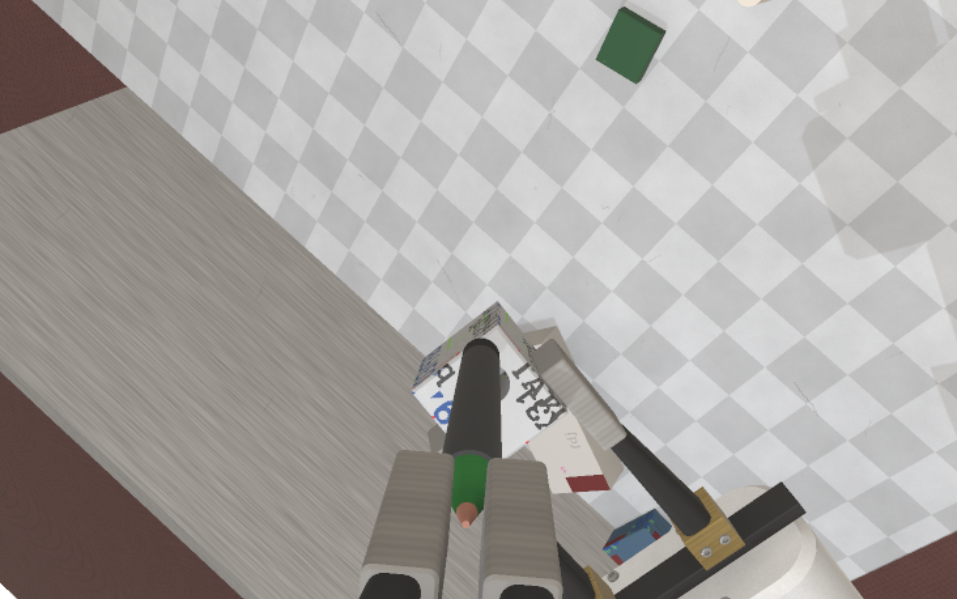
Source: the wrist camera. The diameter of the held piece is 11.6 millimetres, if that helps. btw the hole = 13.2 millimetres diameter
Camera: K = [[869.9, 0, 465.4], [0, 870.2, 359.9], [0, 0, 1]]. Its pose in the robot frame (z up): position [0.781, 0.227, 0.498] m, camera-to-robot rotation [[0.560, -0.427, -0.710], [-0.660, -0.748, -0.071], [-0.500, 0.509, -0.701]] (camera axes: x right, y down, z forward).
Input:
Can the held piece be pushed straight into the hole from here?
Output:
No. Tilt the held piece's tail end 3° toward the bottom of the picture, pivoting on its leading end. Move the held piece 2.6 mm to the right and 9.6 mm toward the bottom of the picture. Then slide it straight in.
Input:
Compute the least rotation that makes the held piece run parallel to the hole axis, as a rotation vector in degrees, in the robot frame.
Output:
[1, -2, -1]
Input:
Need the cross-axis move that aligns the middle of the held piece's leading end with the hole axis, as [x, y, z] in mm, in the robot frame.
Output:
[-4.1, -8.8, 2.0]
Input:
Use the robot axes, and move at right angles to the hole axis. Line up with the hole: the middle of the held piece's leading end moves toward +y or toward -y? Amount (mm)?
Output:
8.8 mm -y
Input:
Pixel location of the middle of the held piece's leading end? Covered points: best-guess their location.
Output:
[481, 355]
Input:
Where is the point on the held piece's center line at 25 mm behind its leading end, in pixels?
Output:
[479, 372]
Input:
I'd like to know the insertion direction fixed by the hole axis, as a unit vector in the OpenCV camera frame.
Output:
[0.04, -0.23, 0.97]
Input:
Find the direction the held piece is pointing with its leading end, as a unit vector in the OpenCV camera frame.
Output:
[0.03, -0.19, 0.98]
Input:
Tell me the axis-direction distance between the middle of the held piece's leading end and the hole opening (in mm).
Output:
1.7
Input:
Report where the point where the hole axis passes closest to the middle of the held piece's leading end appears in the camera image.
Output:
[489, 385]
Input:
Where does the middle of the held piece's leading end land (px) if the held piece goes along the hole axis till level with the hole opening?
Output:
[481, 354]
